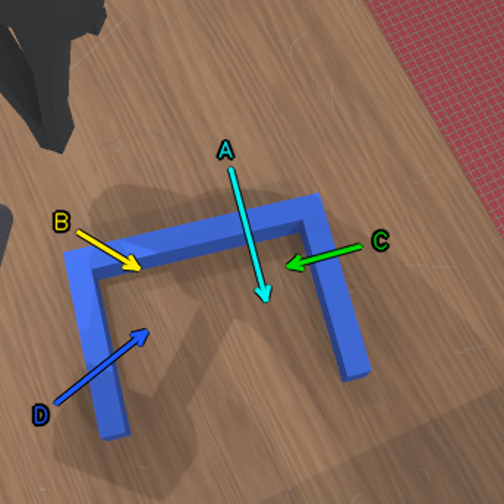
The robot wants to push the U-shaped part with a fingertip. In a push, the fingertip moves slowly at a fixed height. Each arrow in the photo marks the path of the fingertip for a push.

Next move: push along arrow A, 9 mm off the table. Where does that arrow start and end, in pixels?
From (231, 169) to (265, 299)

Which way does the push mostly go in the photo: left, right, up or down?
down

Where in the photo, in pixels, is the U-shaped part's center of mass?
(208, 287)

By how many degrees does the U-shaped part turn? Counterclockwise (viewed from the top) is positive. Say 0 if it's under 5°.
-28
